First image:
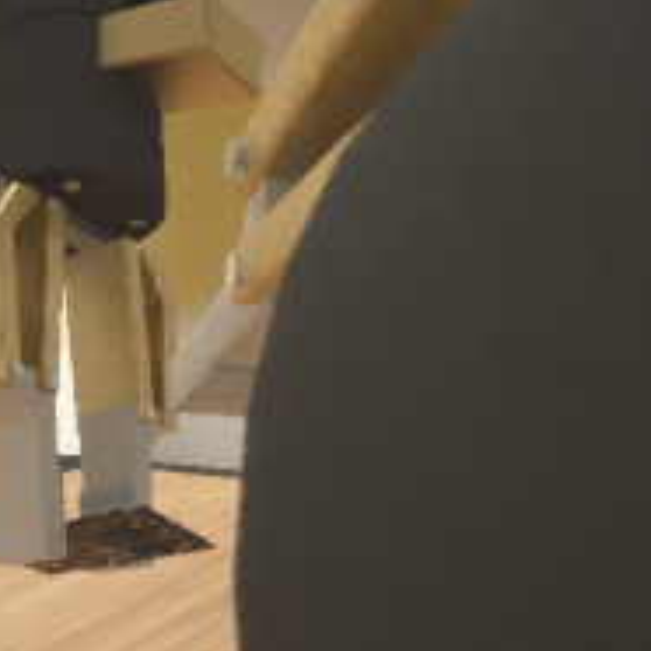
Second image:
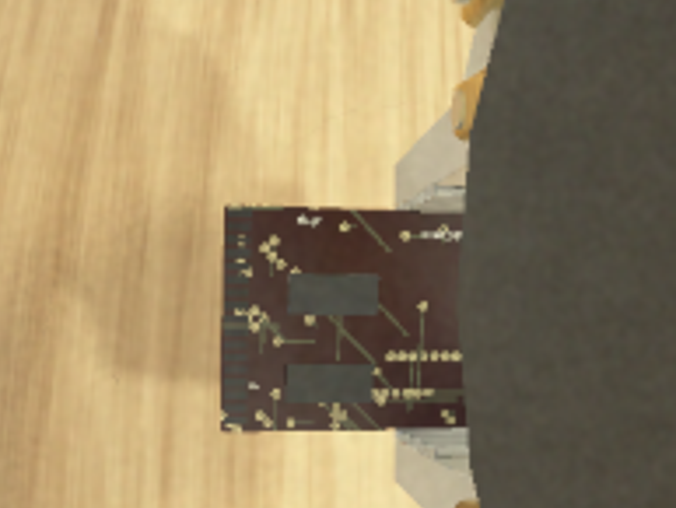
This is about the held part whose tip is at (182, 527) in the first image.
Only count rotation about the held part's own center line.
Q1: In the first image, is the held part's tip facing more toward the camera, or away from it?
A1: toward
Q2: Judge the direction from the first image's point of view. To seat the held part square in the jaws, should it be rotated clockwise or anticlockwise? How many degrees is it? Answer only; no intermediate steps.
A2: 13 degrees anticlockwise
